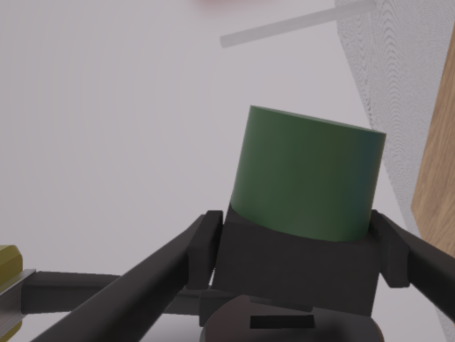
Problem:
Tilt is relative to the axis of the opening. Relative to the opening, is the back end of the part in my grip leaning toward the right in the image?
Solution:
Yes
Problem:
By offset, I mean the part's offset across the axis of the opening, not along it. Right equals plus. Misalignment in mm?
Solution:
-0.9 mm
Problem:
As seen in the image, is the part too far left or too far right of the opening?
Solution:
Too far left
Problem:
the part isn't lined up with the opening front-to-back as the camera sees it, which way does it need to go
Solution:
forward, toward the camera
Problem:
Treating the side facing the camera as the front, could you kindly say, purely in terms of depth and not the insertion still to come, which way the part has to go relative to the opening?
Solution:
Toward the front
